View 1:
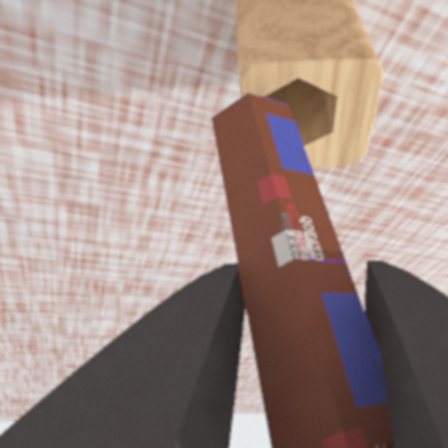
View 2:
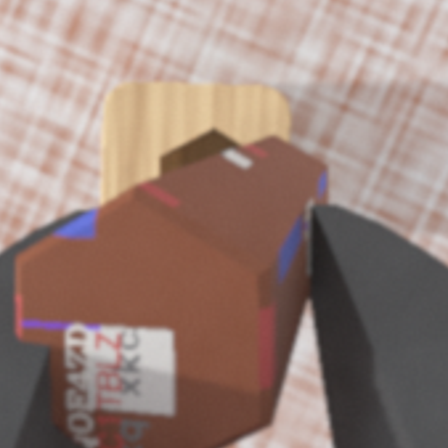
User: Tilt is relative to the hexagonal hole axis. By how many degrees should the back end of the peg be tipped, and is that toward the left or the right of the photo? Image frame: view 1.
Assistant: 7°, toward the left.
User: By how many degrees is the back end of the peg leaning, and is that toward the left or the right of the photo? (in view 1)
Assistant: 7°, toward the right.
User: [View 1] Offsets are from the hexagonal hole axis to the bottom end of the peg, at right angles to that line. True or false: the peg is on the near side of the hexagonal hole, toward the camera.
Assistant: True
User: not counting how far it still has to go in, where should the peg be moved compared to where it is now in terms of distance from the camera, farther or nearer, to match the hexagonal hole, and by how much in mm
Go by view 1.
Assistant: farther, 1.6 mm
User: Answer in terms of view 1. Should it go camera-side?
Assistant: No.
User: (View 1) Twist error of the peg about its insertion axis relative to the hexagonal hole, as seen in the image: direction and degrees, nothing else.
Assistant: counterclockwise 3°
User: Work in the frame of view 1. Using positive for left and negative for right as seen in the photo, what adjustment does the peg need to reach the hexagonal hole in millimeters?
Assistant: -18.3 mm
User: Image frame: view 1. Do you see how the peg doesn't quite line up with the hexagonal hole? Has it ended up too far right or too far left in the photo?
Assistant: It's ended up too far left.
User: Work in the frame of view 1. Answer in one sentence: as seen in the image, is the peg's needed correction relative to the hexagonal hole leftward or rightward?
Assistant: Its needed correction is rightward.
